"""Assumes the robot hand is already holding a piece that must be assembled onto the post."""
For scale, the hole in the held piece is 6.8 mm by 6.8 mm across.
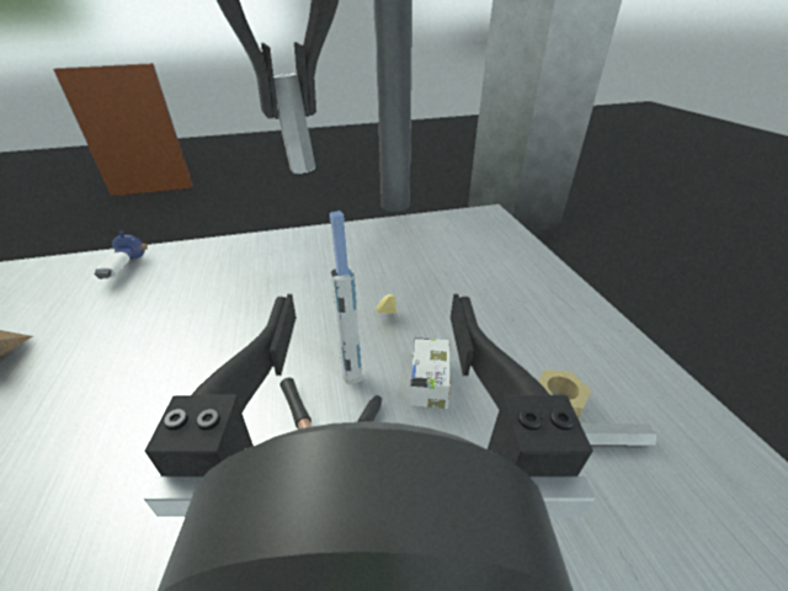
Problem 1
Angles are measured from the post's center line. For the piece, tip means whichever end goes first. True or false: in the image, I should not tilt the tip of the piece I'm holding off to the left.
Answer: False

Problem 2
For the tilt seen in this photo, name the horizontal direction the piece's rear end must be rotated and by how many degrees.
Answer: Right, 4°

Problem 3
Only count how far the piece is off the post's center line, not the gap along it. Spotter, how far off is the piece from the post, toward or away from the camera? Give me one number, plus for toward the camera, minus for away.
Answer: -17.1 mm

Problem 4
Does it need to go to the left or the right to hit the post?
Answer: right

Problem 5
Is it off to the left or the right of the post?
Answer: left
